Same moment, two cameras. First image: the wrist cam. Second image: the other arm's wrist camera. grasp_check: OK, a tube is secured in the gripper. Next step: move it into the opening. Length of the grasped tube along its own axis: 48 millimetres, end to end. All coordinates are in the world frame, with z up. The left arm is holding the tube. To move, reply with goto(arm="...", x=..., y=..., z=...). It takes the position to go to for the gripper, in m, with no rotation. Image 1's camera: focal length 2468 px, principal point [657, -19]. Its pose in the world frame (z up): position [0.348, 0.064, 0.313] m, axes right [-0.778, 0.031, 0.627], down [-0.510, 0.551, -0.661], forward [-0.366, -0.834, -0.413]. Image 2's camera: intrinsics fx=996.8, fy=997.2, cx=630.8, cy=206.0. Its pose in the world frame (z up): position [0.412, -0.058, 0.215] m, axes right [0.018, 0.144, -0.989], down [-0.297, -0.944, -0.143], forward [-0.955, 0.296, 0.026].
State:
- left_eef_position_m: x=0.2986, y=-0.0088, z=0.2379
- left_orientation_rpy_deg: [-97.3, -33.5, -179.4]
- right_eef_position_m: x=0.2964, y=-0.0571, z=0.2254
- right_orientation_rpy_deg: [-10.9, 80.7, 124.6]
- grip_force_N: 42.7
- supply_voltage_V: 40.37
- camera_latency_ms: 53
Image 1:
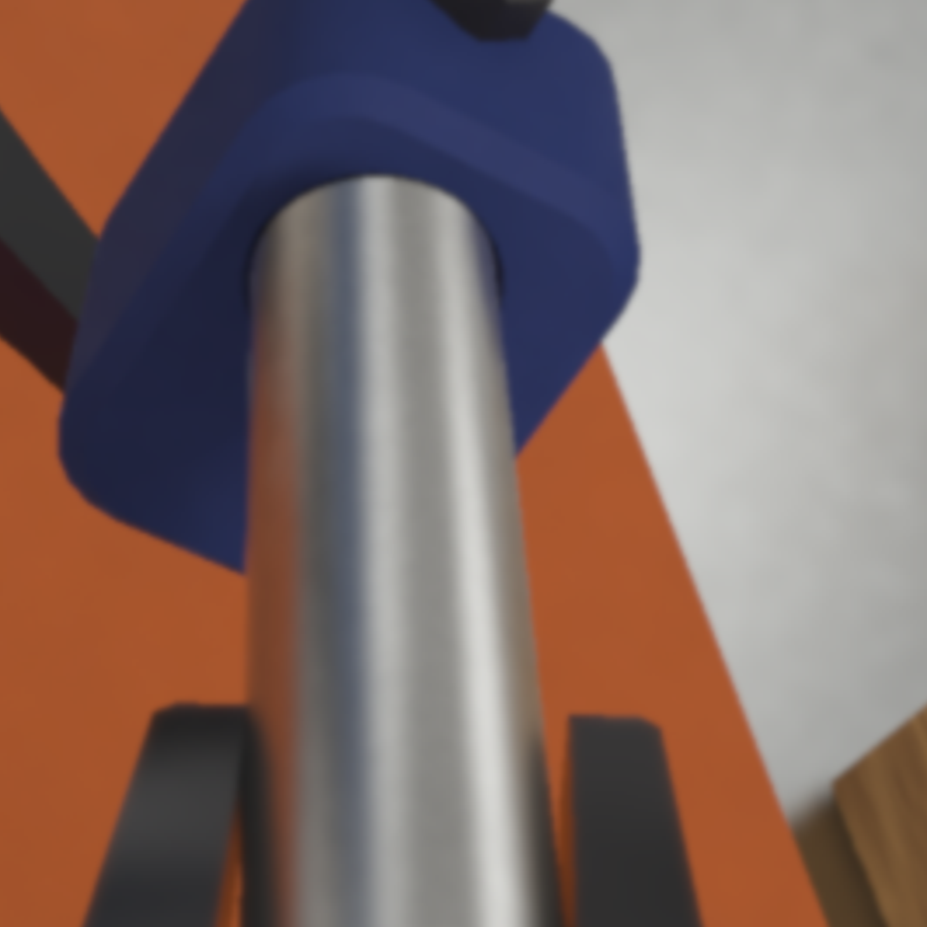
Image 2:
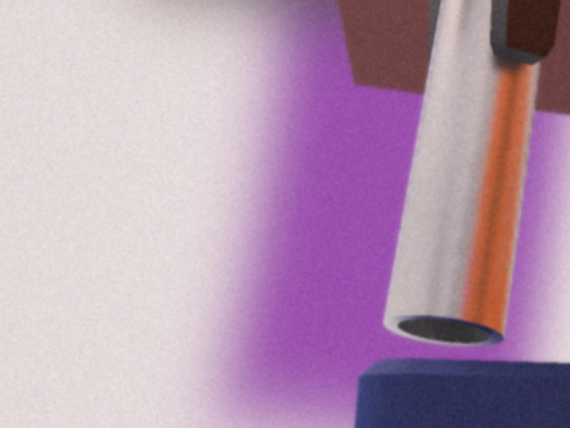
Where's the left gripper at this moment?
x=0.2986, y=-0.0088, z=0.2379
